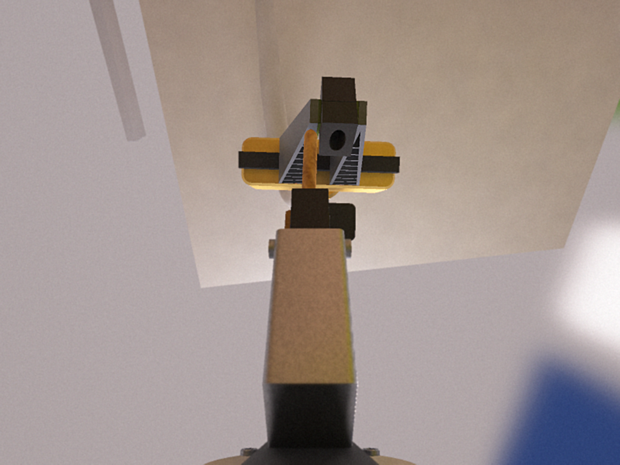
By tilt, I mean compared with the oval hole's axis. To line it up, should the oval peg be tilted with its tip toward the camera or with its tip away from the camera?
Tilt it 7° with its tip away from the camera.
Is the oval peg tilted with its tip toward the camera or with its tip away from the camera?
It's tilted 7° with its tip toward the camera.
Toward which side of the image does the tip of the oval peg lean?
Right
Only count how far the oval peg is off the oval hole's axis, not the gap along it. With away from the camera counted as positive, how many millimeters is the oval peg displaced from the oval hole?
-4 mm
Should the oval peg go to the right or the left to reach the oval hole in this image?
The right
